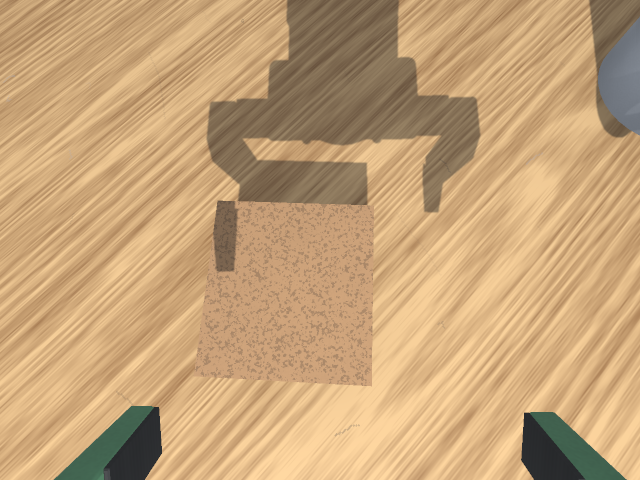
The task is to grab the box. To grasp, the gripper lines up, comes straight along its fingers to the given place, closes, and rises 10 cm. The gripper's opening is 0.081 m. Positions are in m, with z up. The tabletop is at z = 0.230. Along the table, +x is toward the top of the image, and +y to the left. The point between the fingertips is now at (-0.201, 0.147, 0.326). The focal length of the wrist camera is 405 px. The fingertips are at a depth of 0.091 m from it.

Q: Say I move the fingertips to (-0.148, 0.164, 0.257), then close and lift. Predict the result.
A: It's held firmly, and lifts cleanly.

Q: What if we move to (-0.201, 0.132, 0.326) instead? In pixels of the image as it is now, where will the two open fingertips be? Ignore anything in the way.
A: (225, 430) and (591, 436)

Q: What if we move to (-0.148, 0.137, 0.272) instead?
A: (257, 262) and (466, 262)
